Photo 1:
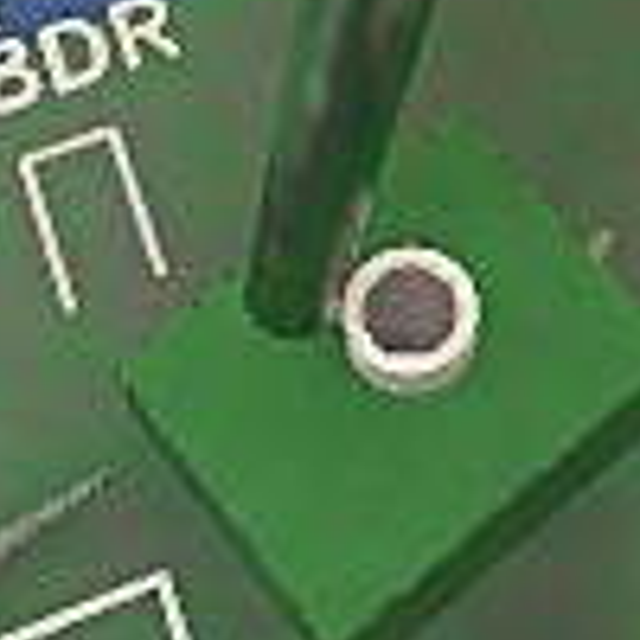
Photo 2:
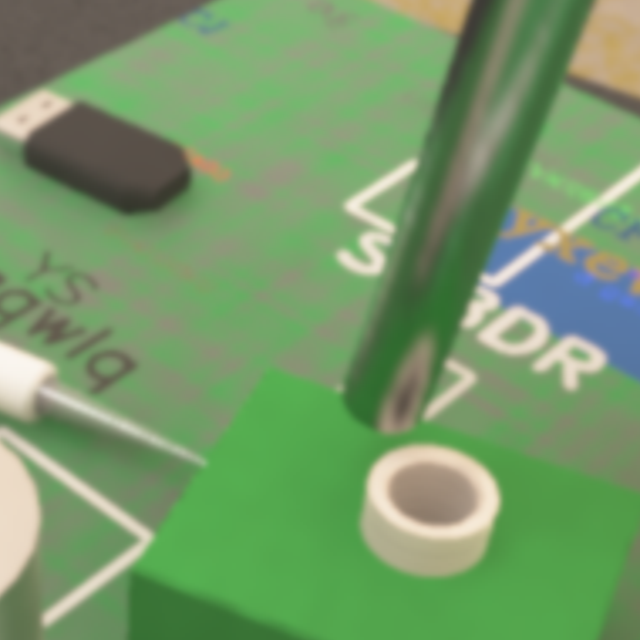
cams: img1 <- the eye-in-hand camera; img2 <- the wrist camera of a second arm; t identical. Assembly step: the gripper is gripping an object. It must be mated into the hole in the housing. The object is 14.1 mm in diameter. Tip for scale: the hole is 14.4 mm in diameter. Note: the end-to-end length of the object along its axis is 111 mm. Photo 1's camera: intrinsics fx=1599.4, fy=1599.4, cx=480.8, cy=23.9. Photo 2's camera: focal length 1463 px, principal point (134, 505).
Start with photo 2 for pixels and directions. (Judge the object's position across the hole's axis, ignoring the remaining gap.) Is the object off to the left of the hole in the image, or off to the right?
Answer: It's off to the left.
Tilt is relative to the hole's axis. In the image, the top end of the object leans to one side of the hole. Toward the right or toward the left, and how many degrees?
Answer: Toward the right, 6°
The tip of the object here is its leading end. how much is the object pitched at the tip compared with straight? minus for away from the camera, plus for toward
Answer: -8°
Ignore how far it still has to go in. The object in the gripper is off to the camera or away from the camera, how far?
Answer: Away from the camera, 13.5 mm.
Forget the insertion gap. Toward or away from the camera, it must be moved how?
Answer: Toward the camera
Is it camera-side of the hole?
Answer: No.
